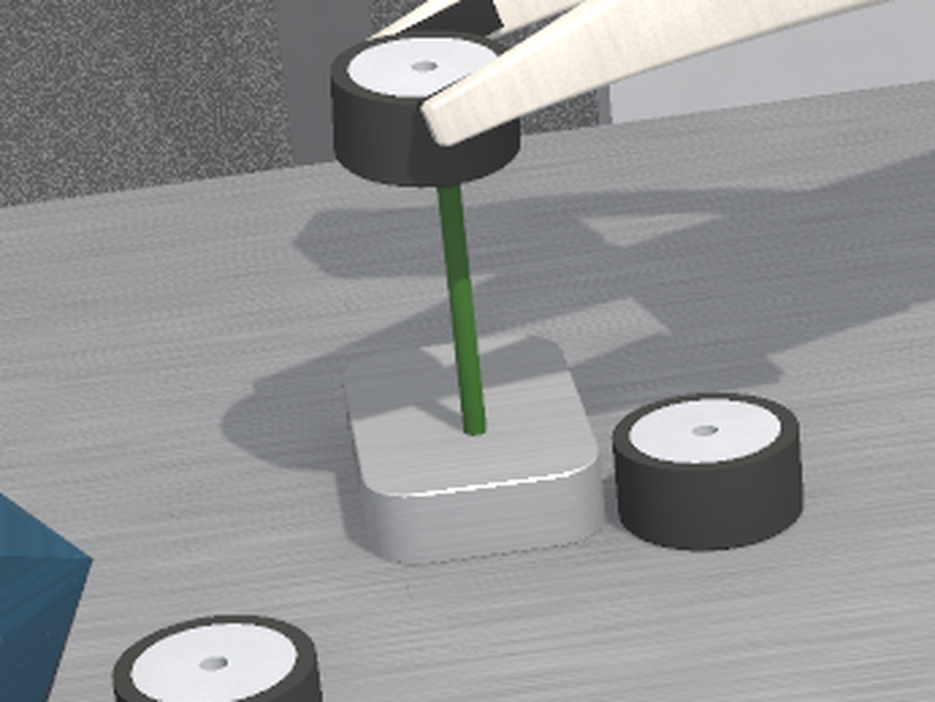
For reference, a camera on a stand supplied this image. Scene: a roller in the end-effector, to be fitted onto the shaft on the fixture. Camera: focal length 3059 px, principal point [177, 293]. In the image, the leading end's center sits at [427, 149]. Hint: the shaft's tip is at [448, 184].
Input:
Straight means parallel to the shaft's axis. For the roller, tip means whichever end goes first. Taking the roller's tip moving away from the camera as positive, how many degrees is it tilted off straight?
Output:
5.5°

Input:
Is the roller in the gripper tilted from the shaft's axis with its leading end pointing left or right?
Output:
Left
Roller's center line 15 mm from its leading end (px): [425, 87]
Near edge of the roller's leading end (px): [430, 189]
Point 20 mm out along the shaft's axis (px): [439, 100]
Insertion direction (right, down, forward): [0.13, 0.92, 0.36]
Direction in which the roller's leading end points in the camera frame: [0.07, 0.89, 0.45]
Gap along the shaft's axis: 9 mm
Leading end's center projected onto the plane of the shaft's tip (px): [431, 189]
